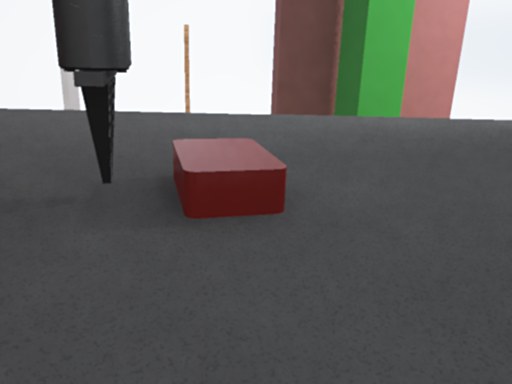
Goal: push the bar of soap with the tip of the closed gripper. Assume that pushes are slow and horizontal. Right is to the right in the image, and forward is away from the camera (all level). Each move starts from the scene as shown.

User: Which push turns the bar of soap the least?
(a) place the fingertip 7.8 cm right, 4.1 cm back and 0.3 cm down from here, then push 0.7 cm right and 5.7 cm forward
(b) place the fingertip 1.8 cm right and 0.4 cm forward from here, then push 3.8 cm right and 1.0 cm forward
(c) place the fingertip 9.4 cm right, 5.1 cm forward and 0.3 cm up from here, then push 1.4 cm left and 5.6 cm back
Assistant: (b)

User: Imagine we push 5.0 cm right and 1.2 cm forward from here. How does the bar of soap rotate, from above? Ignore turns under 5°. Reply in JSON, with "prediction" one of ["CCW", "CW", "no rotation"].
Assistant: {"prediction": "no rotation"}

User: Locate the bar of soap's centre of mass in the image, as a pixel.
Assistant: [223, 172]

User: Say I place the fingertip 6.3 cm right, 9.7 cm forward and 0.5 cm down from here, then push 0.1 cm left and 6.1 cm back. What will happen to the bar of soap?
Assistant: It slides along with almost no turn.

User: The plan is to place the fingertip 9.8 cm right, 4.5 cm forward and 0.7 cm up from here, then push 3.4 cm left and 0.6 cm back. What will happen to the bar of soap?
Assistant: It slides, and turns counterclockwise by about 20° (seen from above).

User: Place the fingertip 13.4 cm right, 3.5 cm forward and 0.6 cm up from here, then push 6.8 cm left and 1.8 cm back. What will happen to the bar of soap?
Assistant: It slides along with almost no turn.

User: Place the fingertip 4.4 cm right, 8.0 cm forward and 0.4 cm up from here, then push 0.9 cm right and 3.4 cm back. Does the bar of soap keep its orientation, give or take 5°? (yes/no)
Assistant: yes

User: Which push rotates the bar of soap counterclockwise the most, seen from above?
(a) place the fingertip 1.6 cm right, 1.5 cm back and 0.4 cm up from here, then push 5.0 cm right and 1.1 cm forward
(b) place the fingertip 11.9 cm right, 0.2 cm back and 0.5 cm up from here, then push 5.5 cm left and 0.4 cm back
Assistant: (a)

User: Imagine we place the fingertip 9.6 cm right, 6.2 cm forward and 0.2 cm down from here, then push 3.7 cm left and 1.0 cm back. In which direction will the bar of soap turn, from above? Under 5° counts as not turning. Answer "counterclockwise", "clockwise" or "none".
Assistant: counterclockwise

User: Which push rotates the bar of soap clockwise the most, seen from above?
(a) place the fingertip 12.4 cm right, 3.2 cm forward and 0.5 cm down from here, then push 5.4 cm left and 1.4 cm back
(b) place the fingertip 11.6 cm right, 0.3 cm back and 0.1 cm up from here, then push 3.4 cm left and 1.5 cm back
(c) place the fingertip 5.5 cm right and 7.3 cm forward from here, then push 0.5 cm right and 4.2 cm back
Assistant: (b)
